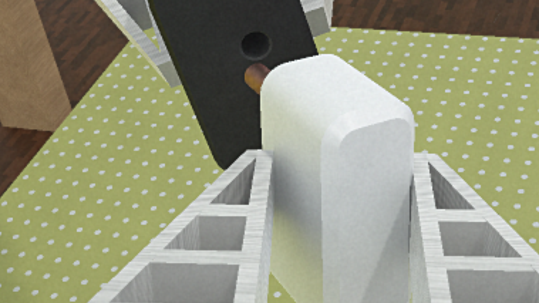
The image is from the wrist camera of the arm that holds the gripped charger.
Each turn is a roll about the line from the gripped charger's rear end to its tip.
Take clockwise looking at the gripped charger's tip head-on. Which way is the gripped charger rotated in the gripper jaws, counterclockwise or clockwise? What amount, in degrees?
Clockwise, 2.1°
